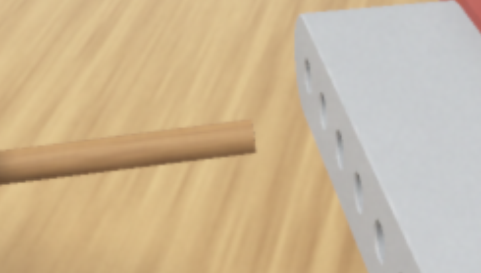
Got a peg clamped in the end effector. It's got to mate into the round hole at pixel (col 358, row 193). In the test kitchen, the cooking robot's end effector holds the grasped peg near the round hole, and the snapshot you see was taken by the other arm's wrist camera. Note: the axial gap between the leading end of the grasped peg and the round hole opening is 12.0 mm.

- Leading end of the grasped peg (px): x=254, y=136
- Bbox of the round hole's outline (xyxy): [354, 174, 362, 211]
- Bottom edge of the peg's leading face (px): x=256, y=153
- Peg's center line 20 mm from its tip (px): x=100, y=155
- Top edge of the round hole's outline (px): x=356, y=174
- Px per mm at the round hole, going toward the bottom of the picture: 7.9
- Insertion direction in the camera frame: [0.98, -0.13, 0.15]
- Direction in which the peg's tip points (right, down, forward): [0.99, -0.13, 0.01]
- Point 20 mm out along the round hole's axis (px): x=203, y=210
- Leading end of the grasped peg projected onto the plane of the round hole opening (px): x=344, y=126
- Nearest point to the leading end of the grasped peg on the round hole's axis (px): x=266, y=203

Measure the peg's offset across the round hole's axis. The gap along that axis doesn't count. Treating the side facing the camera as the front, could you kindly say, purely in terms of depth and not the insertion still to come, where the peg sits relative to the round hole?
Behind it

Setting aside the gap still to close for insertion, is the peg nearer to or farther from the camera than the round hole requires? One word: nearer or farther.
farther

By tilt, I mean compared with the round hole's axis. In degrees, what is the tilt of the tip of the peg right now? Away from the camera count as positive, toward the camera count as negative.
-8°

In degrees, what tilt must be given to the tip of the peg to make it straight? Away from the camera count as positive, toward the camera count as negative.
+8°
